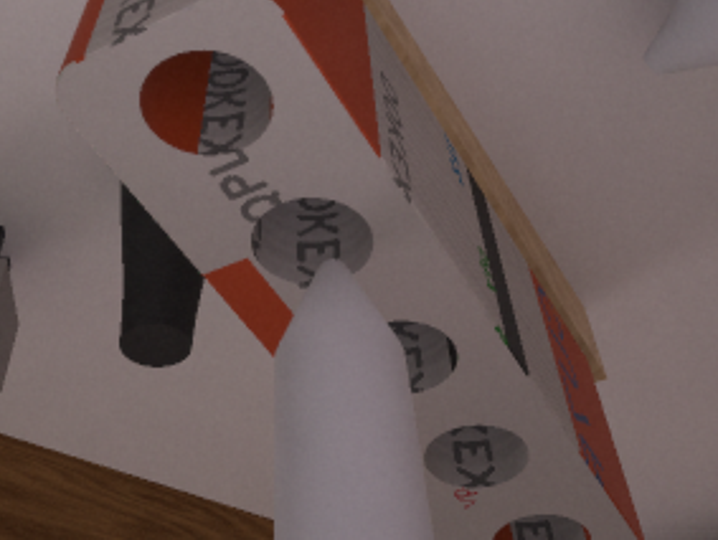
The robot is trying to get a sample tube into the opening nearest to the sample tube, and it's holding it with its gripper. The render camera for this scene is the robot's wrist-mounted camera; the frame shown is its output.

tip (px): (332, 270)
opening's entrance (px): (312, 242)
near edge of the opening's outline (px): (310, 197)
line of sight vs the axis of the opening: 49°
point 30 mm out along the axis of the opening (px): (314, 432)
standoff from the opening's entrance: 1.4 mm
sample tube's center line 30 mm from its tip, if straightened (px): (340, 465)
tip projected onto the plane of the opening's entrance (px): (332, 262)

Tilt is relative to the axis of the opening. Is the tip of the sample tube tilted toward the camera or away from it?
away

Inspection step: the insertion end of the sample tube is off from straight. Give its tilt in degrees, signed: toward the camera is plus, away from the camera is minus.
-4°

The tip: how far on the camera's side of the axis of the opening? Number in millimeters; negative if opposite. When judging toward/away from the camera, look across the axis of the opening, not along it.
-4.5

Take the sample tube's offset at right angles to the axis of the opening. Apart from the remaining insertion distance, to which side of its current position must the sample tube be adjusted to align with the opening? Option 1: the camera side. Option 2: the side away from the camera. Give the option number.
1

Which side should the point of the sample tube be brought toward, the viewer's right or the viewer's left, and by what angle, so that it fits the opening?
The viewer's right, 2°

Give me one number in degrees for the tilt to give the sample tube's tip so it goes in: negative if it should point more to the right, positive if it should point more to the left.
-2°
